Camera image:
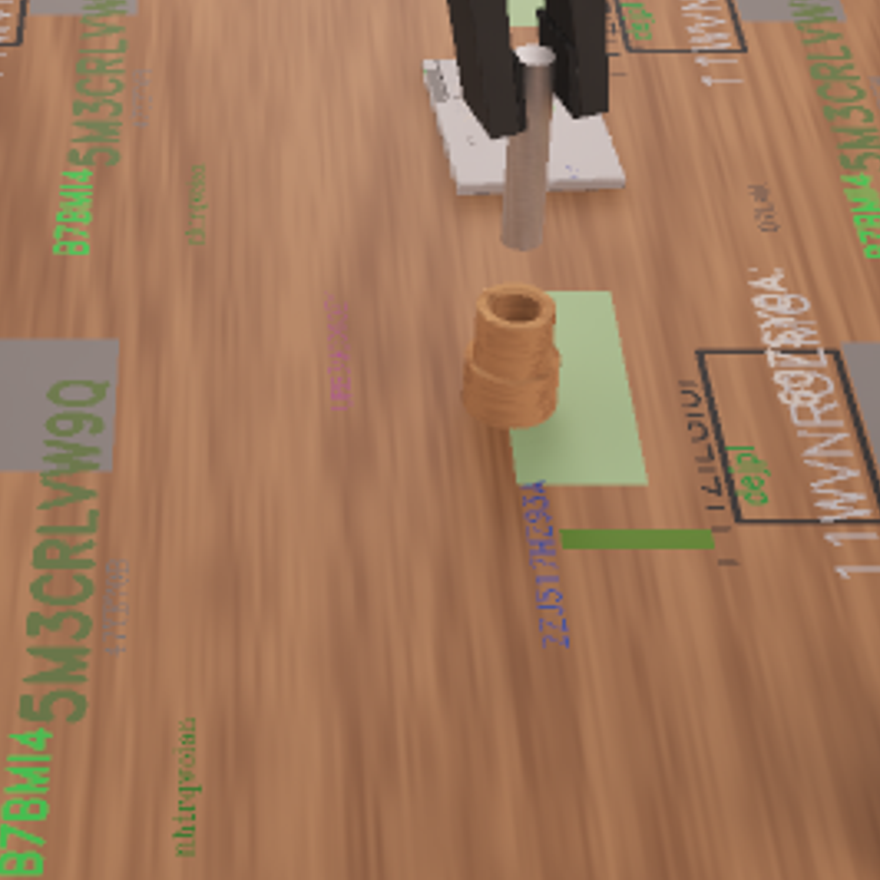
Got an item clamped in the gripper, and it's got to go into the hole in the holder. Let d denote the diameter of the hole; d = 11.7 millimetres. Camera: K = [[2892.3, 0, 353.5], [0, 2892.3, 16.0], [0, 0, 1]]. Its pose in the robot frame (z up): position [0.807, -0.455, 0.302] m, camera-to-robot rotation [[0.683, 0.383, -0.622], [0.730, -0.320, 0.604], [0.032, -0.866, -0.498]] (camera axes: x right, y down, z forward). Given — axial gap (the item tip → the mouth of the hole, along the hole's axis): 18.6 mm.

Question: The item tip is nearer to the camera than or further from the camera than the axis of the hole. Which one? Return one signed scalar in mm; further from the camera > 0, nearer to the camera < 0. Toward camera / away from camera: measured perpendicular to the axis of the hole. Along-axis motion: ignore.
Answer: -0.4
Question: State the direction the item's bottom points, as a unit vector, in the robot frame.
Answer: [0.03, -0.03, -1.00]
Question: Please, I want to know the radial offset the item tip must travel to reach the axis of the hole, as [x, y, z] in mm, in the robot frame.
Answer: [-0.2, 0.3, 0.0]
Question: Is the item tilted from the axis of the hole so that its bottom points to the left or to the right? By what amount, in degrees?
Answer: 0 degrees
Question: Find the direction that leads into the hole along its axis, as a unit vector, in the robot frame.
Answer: [0.00, 0.00, -1.00]
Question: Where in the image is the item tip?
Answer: (521, 239)
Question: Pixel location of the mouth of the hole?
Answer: (516, 304)
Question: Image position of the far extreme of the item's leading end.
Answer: (521, 228)
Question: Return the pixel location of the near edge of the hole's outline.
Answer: (515, 319)
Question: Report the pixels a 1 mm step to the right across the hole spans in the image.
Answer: 4.3
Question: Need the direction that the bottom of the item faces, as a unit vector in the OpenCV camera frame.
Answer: [-0.04, 0.89, 0.46]
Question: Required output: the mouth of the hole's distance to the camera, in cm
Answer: 68.0 cm
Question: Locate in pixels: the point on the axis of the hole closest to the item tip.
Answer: (521, 238)
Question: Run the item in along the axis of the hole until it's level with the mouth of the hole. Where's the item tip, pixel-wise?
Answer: (516, 305)
